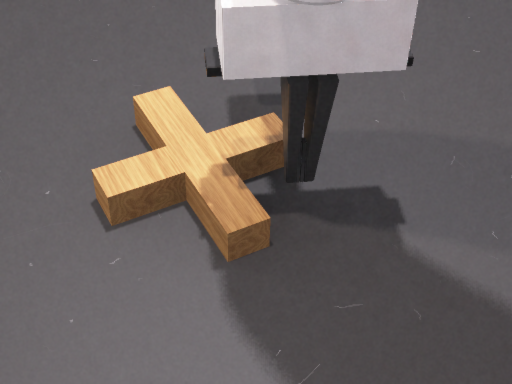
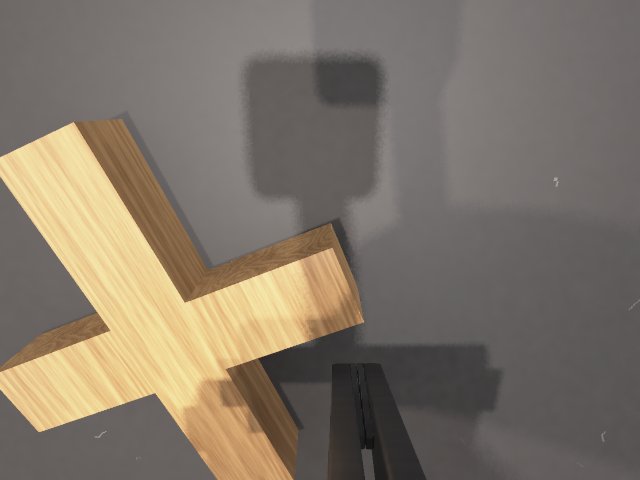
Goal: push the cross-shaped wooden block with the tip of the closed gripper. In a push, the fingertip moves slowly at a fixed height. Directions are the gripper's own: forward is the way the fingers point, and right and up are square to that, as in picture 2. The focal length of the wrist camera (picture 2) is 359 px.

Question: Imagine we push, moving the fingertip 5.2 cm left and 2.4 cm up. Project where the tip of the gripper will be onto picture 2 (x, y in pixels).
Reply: (193, 308)

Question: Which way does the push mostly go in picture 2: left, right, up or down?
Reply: left

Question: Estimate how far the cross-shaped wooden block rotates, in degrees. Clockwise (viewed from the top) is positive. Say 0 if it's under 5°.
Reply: -14

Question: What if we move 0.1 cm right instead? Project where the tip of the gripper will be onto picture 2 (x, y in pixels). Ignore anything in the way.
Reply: (358, 367)
